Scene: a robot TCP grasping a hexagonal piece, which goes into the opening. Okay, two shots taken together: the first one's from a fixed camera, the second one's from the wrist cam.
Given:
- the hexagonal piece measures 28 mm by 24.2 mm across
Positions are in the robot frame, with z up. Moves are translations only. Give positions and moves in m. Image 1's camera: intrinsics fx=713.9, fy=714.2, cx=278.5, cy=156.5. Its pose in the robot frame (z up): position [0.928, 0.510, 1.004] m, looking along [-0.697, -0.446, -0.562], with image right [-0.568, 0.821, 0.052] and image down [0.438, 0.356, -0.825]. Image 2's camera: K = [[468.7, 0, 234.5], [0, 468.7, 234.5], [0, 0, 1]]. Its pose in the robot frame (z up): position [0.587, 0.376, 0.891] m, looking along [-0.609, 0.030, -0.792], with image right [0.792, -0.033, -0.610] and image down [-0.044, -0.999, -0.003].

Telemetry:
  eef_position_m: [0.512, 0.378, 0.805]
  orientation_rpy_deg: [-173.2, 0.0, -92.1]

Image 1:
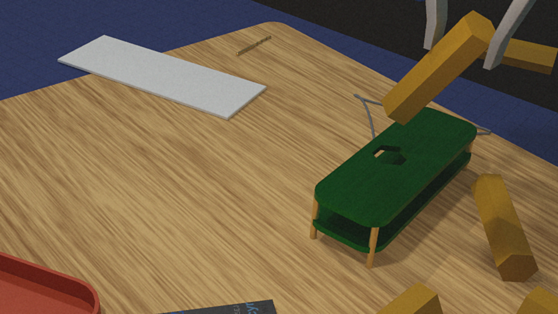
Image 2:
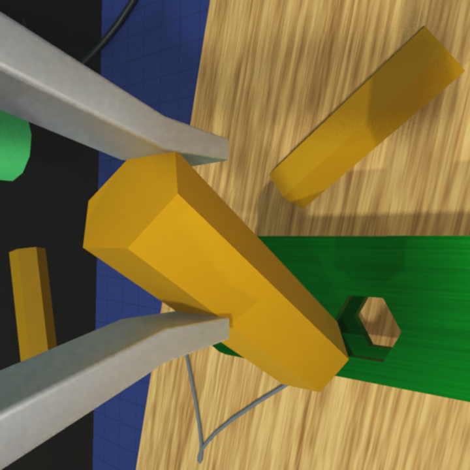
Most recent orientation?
[-173.2, 0.0, -92.1]

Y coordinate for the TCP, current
0.378

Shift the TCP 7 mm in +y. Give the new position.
[0.512, 0.385, 0.805]
